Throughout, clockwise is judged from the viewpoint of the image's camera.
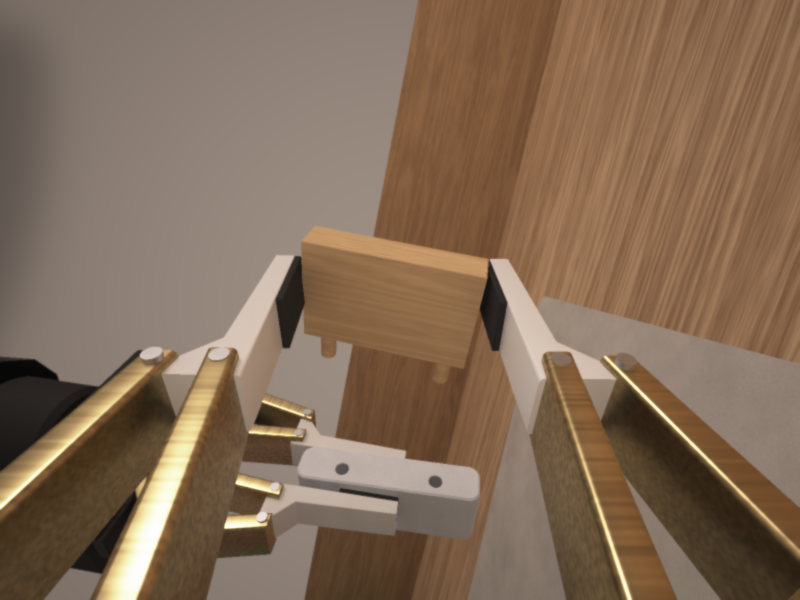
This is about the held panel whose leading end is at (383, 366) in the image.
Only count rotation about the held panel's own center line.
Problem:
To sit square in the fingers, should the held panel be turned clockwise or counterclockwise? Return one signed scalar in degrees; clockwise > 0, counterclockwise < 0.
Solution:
-12
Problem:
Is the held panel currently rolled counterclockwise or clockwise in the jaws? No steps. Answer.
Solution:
clockwise
